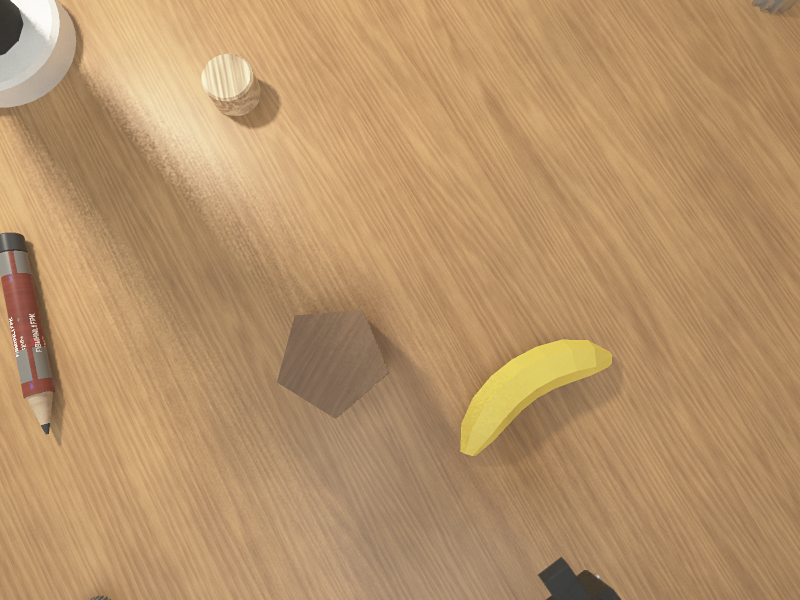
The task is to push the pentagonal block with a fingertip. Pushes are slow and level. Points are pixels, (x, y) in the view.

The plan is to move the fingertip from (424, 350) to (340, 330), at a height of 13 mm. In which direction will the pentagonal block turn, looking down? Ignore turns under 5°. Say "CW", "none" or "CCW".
CCW
